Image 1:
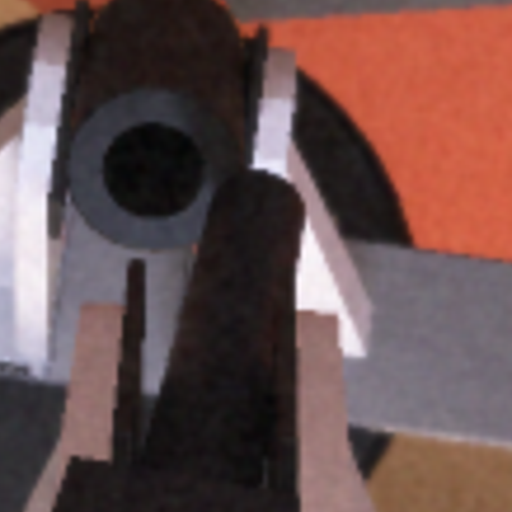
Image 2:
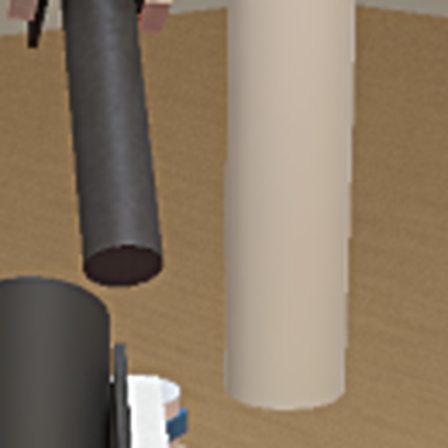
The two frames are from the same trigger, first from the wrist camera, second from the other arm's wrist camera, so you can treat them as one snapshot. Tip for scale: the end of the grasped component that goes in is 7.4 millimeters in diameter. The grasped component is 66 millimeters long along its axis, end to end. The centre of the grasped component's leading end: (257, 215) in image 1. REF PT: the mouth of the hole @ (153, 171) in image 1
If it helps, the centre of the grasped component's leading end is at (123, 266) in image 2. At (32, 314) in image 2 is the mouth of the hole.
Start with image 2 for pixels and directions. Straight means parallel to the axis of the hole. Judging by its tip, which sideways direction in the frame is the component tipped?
Right
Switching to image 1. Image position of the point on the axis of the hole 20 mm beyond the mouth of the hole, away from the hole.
(143, 272)
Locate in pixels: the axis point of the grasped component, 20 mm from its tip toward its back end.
(234, 322)
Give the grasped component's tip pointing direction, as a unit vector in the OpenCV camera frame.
[0.06, -0.40, 0.91]
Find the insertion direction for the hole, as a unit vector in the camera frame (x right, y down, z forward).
[-0.02, -0.41, 0.91]
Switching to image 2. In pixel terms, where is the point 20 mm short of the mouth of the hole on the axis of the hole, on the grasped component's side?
(37, 131)
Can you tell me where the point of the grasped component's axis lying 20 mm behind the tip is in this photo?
(106, 88)
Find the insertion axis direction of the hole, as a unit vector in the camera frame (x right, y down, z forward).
[-0.01, 0.87, -0.50]
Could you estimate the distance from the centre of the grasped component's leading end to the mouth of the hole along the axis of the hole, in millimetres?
5 mm
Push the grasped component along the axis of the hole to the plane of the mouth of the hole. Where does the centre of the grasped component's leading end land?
(123, 314)
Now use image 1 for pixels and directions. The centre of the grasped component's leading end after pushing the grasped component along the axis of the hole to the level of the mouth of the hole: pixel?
(257, 191)
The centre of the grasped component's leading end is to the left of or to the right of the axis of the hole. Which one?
right
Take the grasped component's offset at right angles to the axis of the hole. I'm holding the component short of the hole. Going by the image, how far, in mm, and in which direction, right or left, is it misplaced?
8 mm, right
